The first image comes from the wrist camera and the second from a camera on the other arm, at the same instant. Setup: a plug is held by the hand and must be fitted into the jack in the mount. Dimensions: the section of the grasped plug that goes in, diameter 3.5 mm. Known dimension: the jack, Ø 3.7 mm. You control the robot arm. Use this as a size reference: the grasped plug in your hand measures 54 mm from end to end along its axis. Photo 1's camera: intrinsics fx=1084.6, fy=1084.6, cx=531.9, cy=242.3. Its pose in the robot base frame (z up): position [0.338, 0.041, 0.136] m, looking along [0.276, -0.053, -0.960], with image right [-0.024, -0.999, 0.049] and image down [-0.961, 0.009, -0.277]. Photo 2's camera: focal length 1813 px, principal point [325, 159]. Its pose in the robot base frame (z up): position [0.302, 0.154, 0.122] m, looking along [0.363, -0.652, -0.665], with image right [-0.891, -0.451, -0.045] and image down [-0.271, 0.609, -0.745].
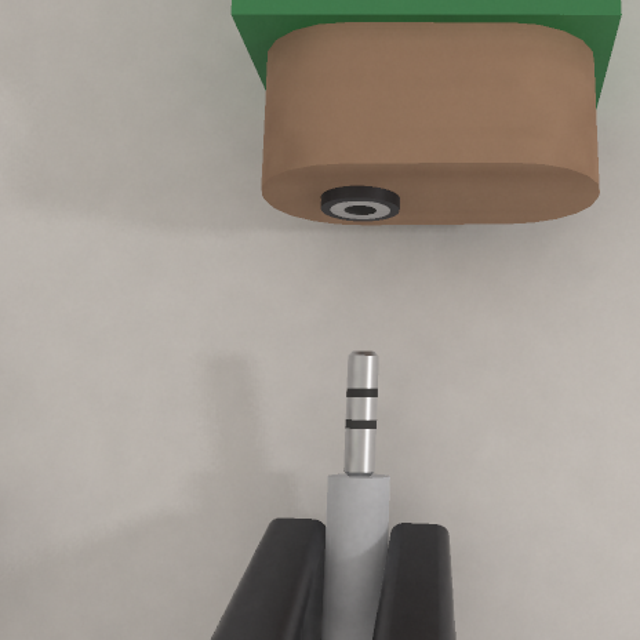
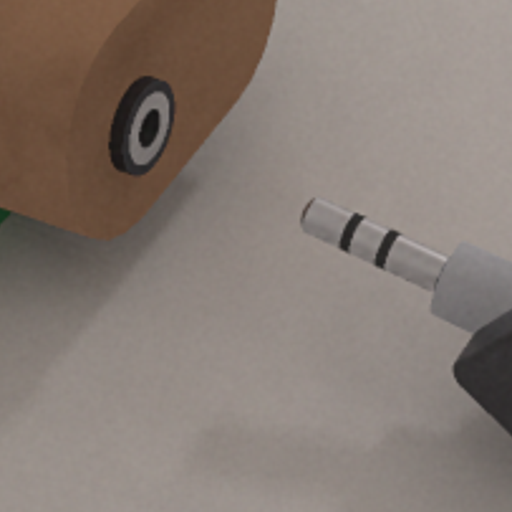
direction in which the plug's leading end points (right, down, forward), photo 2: [-0.87, -0.39, 0.28]

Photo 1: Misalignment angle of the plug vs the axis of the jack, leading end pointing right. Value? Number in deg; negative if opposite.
0.9

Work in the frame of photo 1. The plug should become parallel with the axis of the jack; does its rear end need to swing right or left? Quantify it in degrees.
0.9° right
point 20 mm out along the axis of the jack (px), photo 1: [356, 383]
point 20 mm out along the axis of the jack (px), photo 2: [348, 190]
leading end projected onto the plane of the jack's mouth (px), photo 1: [366, 221]
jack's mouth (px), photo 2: [149, 128]
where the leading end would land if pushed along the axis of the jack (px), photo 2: [155, 163]
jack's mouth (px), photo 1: [360, 209]

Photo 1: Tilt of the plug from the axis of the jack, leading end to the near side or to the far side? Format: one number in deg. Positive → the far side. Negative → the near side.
-8.4

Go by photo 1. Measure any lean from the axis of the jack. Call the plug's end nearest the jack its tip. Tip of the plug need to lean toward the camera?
No
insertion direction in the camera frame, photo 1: [-0.02, -0.96, 0.28]

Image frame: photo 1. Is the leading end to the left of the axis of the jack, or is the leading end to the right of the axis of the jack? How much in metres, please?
0.0007 m right
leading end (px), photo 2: [307, 212]
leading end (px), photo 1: [363, 351]

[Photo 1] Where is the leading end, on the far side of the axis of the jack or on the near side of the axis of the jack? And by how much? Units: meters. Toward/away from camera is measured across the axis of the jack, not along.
0.0044 m to the far side
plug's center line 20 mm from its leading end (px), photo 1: [357, 530]
